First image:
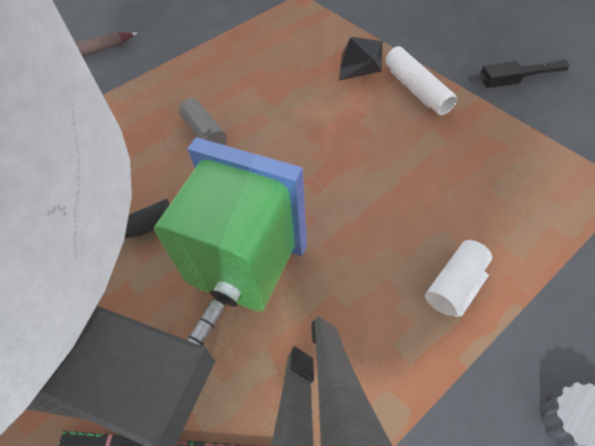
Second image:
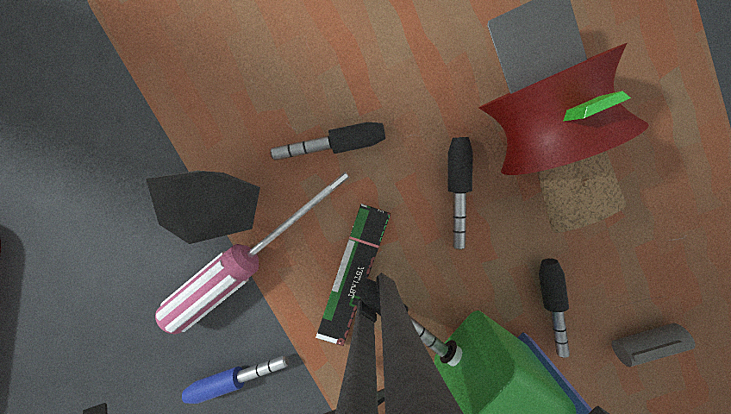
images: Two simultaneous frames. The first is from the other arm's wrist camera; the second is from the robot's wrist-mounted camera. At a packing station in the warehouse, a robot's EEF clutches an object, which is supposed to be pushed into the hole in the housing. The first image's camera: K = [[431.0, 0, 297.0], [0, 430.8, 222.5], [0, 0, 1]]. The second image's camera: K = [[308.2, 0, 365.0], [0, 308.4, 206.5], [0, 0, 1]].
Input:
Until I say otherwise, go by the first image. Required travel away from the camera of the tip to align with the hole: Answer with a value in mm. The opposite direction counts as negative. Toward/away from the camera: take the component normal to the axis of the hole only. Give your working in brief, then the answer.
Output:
The first image: tip at (220, 302), hole at (223, 298)
The second image: tip at (444, 352), hole at (448, 351)
Let g be the gap along the axis, d the offset away from the first image's camera, and s the offset to the right in the first image
s ≈ -0.5 mm
In the first image it looks 1.9 mm out along the axis: 0.96 g + 0.28 d = 1.9
In the second image it looks 1.2 mm across the axis (down is positive): -0.69 d + 0.73 s = 1.2
Solving: g = 2.6 mm, d = -2.3 mm
=> 2.3

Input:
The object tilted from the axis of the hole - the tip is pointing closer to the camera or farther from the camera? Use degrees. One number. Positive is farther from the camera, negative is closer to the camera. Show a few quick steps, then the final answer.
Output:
If it were straight, the object would be seen about 74° from end-on
It's seen about 76° from end-on
Its tail end leans 76 - 74 = 2° farther from the camera, so its tip points closer to the camera
=> -2
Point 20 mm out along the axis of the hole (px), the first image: (198, 345)
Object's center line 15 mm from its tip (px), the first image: (198, 336)
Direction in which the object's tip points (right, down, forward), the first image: [0.44, -0.76, 0.47]
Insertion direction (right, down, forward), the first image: [0.38, -0.78, 0.49]
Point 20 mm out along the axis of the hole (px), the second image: (417, 329)
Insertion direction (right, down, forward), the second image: [0.80, 0.59, 0.10]
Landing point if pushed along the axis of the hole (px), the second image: (448, 354)
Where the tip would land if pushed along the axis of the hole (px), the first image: (223, 296)
